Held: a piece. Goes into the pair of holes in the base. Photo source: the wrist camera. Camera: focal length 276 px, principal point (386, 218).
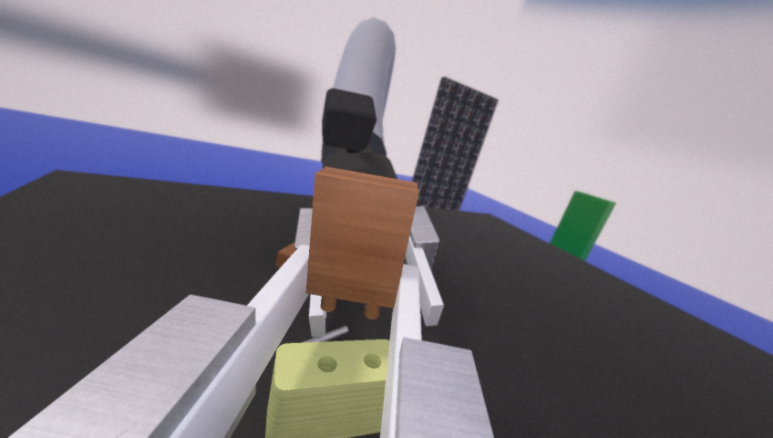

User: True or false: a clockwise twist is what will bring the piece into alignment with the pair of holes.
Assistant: False

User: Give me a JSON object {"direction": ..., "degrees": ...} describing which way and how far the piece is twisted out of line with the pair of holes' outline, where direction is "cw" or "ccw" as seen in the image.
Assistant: {"direction": "cw", "degrees": 21}

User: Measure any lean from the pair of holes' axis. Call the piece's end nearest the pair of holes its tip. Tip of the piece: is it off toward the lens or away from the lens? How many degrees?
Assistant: Away from the lens, 2°

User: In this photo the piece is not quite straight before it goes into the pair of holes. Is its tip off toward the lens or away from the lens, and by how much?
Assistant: Away from the lens, 2°

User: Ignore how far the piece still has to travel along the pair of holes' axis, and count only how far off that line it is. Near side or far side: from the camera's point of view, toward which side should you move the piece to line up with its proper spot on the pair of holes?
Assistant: Near side

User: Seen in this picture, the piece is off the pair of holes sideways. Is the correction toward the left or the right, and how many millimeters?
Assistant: Toward the right, 5.8 mm

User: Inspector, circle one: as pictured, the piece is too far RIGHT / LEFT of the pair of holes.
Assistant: Left

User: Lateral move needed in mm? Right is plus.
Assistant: 5.8 mm

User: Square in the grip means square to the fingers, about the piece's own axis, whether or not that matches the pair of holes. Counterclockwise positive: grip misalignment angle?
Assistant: +2°

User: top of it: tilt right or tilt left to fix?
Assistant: right

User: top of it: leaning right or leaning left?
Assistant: left
